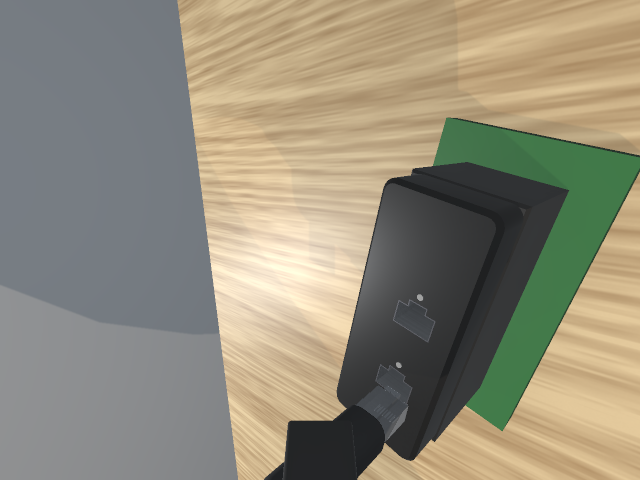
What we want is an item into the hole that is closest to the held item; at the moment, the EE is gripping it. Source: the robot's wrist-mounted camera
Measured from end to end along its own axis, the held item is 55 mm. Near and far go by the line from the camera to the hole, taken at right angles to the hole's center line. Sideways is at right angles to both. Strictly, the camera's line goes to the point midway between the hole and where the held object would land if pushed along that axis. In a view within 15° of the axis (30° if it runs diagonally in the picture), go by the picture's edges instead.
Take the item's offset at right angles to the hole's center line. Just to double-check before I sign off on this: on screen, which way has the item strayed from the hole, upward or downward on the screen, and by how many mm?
Downward, 3.9 mm
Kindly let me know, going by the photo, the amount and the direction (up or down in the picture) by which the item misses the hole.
Down, 3.9 mm
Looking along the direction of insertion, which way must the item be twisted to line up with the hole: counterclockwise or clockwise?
clockwise
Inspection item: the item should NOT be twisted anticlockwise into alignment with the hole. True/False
True
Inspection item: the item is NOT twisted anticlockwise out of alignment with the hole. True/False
False
